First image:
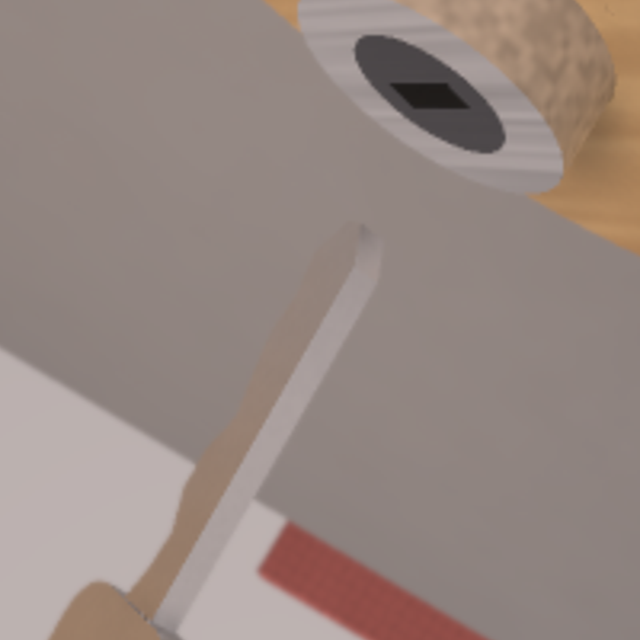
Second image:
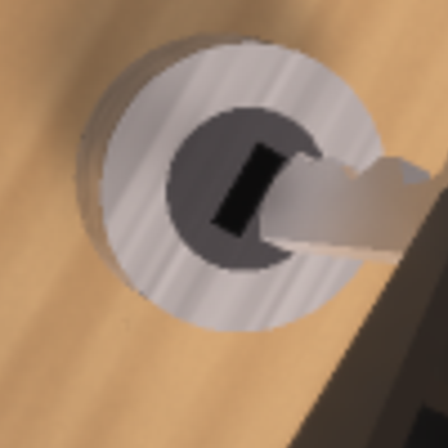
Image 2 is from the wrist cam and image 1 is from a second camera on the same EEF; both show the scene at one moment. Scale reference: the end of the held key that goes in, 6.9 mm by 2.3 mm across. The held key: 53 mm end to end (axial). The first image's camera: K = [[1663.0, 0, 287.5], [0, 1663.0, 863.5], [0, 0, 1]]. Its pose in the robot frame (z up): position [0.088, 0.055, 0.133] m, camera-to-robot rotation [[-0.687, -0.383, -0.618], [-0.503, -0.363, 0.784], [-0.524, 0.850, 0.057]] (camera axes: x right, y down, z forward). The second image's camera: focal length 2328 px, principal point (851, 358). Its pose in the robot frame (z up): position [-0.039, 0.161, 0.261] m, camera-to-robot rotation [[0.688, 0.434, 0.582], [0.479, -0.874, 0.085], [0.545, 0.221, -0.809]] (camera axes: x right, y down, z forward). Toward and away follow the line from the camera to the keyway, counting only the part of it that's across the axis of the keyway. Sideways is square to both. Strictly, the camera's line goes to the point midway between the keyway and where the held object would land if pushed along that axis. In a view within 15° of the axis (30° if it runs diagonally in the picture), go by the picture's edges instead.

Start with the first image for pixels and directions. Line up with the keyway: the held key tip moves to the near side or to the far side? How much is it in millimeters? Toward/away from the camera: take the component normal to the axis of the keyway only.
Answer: 0.9 mm to the near side
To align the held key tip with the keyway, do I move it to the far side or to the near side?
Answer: near side
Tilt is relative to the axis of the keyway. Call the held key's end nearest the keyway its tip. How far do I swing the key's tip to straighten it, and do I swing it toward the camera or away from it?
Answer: 8°, away from the camera
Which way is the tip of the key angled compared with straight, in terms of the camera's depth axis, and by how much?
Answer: Toward the camera, 8°
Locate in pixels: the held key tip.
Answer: (366, 230)
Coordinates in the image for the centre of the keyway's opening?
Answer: (429, 95)
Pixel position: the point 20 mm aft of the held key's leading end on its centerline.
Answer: (230, 469)
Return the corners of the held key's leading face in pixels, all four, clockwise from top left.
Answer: (348, 219), (361, 223), (384, 240), (371, 236)
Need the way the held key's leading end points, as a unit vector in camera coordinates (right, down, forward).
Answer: [0.51, -0.84, -0.20]
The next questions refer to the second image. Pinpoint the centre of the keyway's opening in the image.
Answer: (248, 189)
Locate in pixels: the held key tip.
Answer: (280, 200)
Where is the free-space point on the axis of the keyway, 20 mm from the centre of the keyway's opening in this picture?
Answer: (343, 235)
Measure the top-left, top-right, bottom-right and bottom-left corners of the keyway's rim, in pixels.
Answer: (257, 140), (286, 157), (239, 239), (210, 222)
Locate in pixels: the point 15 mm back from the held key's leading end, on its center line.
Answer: (351, 204)
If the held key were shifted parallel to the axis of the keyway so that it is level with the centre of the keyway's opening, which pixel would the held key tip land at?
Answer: (234, 178)
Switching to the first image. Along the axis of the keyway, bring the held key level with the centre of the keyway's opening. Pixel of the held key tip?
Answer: (440, 108)
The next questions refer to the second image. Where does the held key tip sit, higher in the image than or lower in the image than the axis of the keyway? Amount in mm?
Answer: 0.3 mm higher
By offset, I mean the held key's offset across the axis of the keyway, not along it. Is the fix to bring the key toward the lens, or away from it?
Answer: Away from the lens, 1.4 mm.
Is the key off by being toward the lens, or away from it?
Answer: Toward the lens, 1.4 mm.
